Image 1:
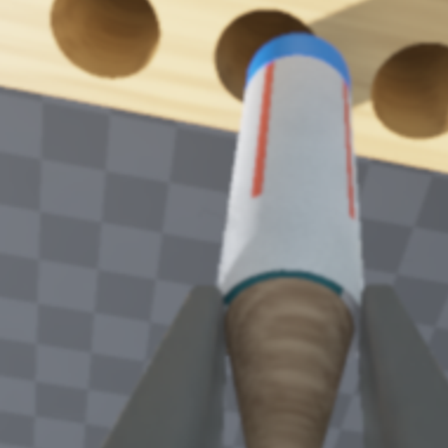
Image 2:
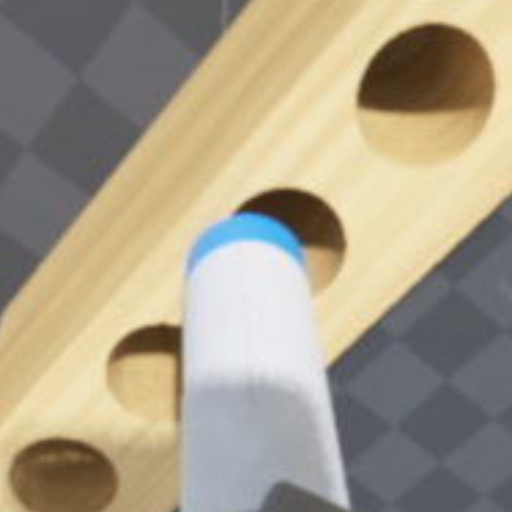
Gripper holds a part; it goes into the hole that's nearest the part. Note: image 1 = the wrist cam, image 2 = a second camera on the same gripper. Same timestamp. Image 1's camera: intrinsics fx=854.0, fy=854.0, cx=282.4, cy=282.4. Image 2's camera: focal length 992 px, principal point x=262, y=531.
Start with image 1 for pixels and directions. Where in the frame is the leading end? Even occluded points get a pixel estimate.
x=299, y=80
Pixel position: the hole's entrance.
x=267, y=61
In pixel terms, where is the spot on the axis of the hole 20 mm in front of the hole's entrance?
x=262, y=112
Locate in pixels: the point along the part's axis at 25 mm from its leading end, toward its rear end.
x=296, y=149
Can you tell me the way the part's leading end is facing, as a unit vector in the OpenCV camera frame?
[0.03, -0.63, 0.78]
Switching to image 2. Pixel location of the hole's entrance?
x=283, y=249
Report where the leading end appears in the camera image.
x=244, y=269
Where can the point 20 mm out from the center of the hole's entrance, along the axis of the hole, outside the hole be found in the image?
x=293, y=315
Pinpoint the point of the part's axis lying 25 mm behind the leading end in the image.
x=251, y=355
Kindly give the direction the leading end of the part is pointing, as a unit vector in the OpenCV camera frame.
[-0.05, -0.66, 0.75]
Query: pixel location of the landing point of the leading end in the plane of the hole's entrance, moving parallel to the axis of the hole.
x=244, y=269
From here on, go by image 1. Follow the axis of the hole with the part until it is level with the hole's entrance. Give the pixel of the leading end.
x=299, y=79
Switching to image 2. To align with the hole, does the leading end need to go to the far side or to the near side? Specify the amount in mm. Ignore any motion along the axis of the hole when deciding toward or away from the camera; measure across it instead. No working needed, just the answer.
2 mm to the near side
